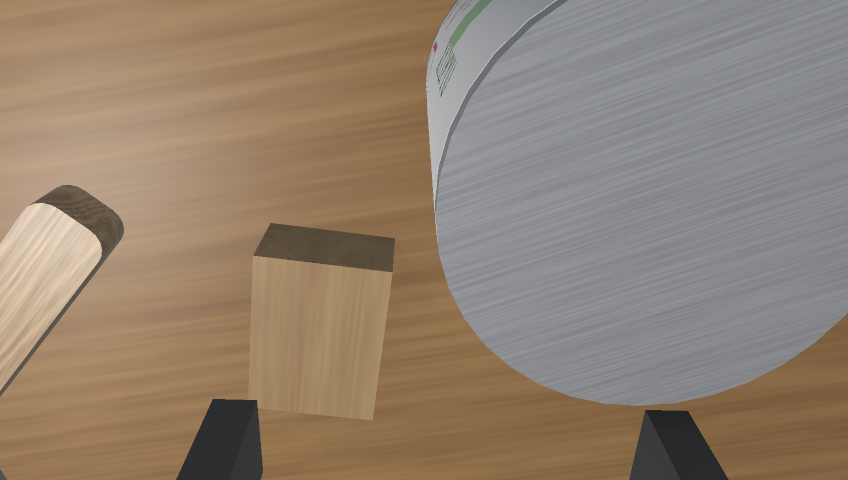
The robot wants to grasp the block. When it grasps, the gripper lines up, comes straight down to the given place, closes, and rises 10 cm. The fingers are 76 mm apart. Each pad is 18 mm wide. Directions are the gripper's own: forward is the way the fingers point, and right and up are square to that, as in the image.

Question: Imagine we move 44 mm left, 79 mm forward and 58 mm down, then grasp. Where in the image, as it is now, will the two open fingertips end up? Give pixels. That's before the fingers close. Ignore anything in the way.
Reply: (196, 404) and (413, 410)

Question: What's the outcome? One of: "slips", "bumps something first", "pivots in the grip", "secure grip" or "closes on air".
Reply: secure grip

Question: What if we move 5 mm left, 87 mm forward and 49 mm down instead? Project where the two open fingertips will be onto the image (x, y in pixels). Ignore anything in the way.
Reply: (310, 371) and (521, 376)

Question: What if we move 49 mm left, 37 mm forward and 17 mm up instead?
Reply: (87, 266) and (403, 276)

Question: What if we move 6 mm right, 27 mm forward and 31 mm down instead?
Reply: (314, 455) and (602, 462)
